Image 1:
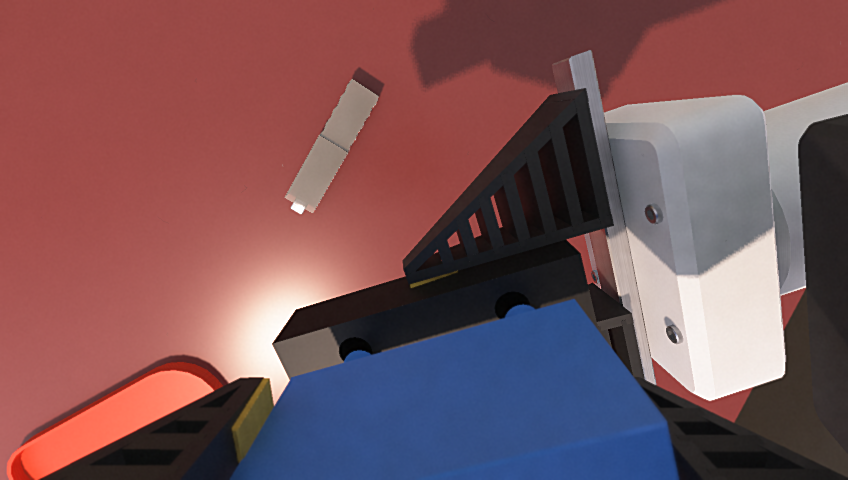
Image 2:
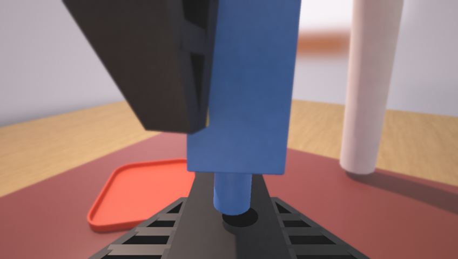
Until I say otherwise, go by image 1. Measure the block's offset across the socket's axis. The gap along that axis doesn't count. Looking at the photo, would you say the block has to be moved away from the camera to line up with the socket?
No
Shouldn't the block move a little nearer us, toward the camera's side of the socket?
Yes
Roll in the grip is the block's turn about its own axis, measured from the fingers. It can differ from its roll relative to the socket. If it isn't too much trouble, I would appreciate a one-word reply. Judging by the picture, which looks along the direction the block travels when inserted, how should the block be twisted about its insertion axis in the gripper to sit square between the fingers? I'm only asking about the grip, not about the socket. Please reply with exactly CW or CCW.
CW
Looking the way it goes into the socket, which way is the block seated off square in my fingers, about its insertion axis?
Counterclockwise
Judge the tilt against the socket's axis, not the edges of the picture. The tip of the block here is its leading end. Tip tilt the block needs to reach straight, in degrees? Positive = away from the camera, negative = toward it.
-2°
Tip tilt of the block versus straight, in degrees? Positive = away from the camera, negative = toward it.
+2°
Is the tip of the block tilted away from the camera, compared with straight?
Yes
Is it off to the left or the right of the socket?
right
